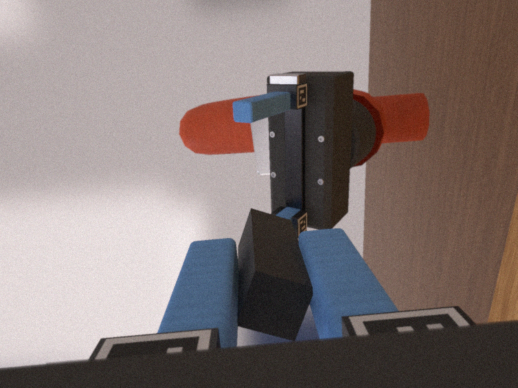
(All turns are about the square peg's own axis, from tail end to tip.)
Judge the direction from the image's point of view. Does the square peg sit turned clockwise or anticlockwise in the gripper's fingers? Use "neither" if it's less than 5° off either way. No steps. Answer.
Clockwise
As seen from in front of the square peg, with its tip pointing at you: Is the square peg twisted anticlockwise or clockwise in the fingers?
Anticlockwise
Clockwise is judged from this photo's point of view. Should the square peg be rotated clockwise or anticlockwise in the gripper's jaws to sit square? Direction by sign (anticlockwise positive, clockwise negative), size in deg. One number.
23
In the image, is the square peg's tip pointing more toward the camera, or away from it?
Away
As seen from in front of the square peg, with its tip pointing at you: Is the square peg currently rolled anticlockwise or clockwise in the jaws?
Anticlockwise
